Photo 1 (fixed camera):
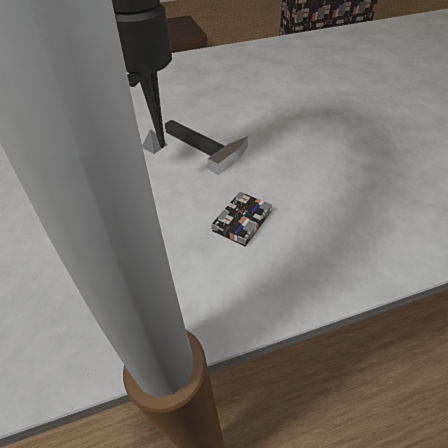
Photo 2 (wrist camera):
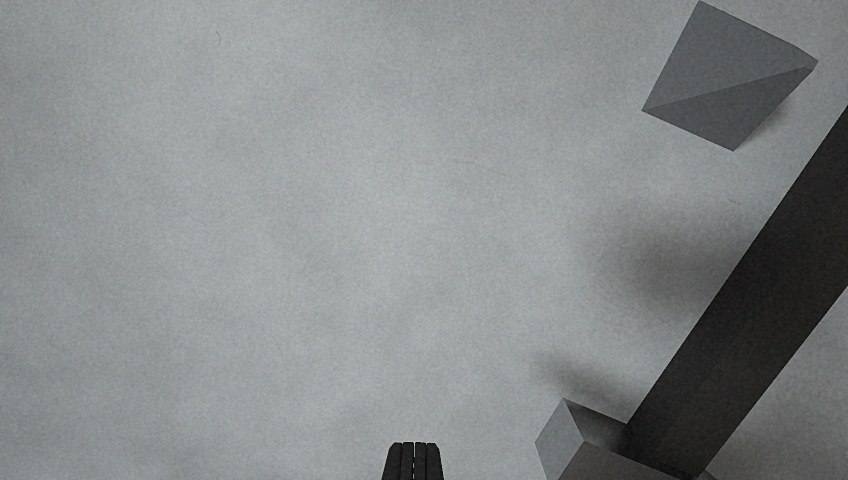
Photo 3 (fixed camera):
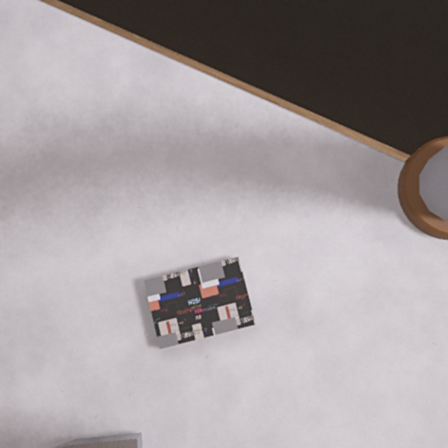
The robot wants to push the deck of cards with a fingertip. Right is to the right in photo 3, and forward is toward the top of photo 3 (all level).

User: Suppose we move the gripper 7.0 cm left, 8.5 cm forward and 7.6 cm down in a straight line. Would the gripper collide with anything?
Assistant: No.
